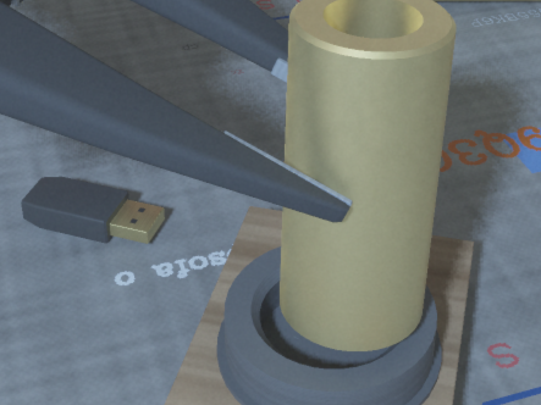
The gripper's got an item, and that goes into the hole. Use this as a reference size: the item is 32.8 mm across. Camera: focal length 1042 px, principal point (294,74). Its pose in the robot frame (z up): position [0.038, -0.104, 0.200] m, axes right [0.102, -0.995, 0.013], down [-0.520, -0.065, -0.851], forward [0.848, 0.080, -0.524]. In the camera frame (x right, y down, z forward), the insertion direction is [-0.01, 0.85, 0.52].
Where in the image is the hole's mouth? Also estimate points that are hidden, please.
(330,308)

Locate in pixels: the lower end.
(350,301)

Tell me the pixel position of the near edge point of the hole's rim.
(327,362)

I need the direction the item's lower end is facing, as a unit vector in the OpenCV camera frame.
[-0.03, 0.88, 0.47]

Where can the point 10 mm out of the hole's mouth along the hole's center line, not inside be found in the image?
(331,276)

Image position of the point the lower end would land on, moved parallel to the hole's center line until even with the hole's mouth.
(350,315)

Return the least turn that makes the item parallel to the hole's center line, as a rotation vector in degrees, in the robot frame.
[-1, -3, 0]

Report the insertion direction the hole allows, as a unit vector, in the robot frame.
[0.00, 0.00, -1.00]

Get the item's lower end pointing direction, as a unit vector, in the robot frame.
[-0.06, 0.02, -1.00]

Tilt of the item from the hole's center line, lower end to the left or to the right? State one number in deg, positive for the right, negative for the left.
-1

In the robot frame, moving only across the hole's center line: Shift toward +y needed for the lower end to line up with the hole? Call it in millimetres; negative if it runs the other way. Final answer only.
+4.7

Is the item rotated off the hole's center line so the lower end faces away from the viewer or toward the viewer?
toward

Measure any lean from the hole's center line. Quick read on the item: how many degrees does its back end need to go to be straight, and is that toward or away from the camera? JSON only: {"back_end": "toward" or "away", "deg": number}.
{"back_end": "toward", "deg": 3}

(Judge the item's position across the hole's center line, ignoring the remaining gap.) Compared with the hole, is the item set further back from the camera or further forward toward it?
Further forward

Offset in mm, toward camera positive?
1.9 mm

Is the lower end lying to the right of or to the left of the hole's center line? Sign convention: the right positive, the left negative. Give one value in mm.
+4.6

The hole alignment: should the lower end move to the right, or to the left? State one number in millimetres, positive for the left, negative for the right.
+4.6
